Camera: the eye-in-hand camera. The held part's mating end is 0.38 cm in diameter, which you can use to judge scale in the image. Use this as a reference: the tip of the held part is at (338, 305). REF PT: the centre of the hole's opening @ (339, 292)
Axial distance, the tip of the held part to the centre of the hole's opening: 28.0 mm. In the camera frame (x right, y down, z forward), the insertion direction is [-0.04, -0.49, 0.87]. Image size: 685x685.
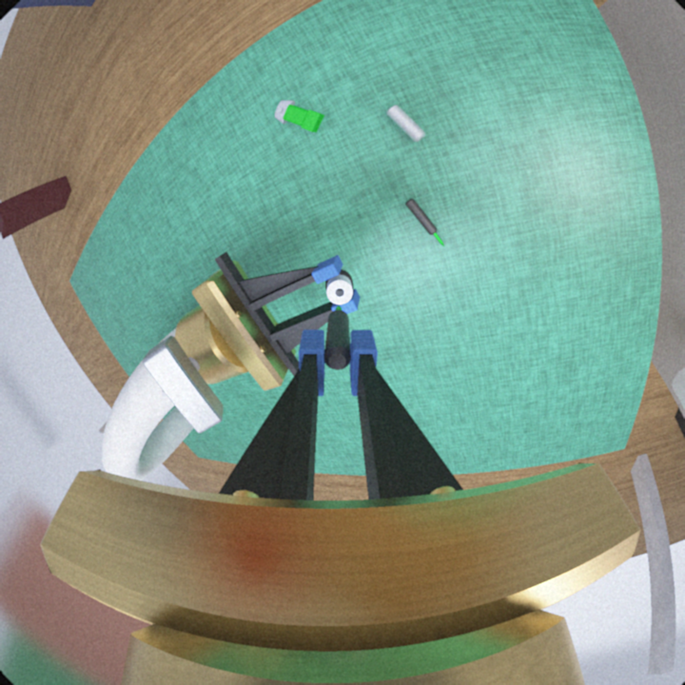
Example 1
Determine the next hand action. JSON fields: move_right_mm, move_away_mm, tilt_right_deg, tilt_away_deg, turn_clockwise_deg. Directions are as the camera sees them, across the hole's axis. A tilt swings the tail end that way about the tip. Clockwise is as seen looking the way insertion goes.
{"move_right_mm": 0.9, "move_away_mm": 1.9, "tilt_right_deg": 2, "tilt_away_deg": 2, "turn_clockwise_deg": 0}
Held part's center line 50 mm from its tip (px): (337, 347)
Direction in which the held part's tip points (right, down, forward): [-0.02, -0.47, 0.88]
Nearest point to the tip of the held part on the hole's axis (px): (340, 308)
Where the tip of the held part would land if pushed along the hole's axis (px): (338, 289)
